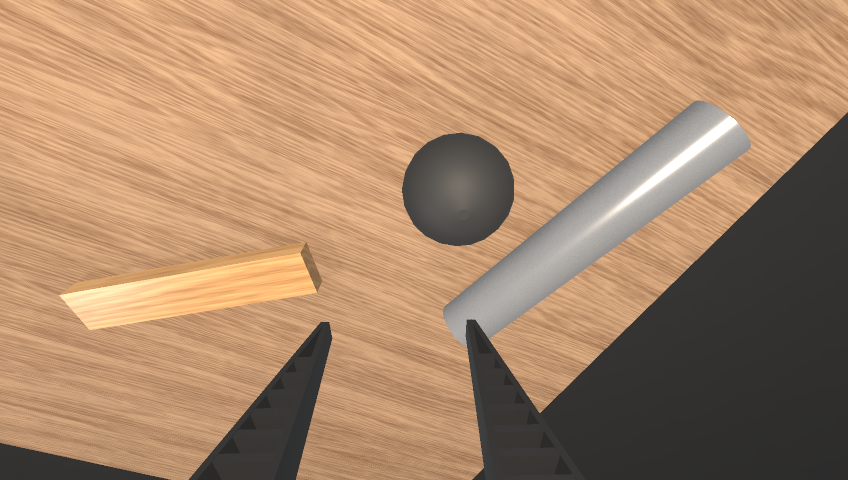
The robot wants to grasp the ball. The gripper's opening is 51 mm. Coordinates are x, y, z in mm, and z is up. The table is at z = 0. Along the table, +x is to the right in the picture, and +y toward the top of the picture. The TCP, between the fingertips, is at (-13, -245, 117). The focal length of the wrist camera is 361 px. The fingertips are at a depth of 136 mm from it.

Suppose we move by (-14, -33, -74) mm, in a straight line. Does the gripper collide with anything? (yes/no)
no

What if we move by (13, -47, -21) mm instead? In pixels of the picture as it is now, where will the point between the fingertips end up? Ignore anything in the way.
(430, 369)

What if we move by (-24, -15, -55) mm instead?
(358, 277)

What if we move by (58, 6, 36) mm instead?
(594, 401)

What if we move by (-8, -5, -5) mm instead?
(378, 329)

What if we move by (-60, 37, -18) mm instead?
(234, 220)

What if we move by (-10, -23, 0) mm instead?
(376, 371)

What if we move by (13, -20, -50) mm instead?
(430, 288)

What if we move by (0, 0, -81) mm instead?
(405, 228)
